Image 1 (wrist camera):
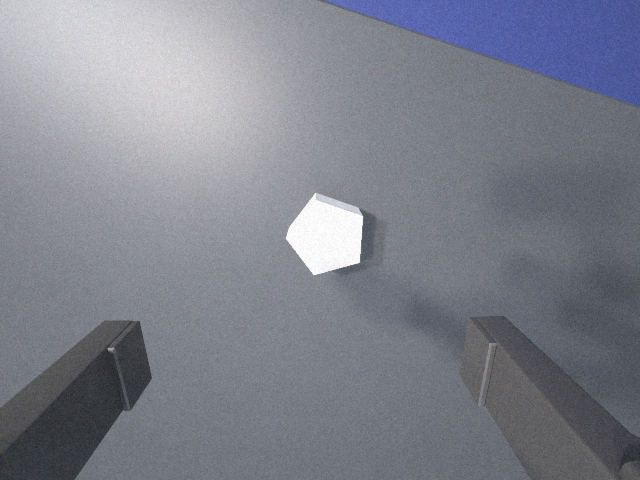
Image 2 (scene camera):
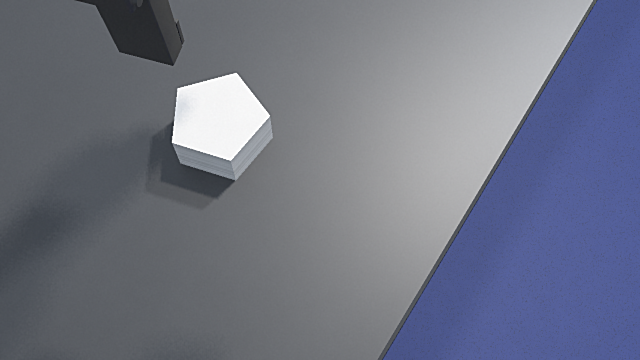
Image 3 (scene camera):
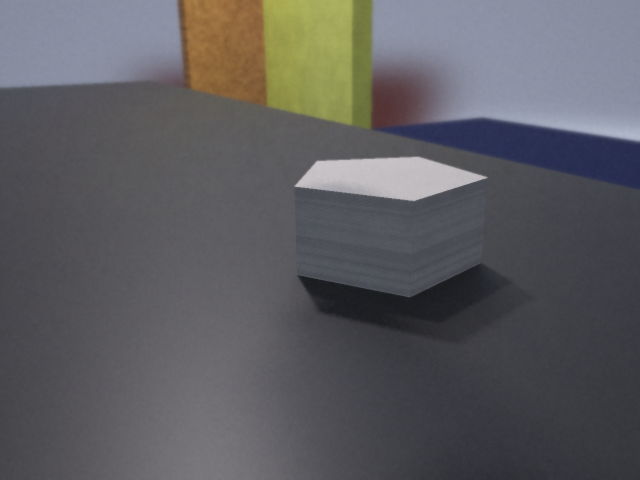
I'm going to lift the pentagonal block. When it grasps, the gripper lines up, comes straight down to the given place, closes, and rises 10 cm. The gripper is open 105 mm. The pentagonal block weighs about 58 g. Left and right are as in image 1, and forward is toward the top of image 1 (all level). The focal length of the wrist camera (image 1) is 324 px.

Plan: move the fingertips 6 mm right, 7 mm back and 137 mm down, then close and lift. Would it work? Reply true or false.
false

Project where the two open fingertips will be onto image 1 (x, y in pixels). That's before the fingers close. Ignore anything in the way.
[249, 238] and [391, 236]
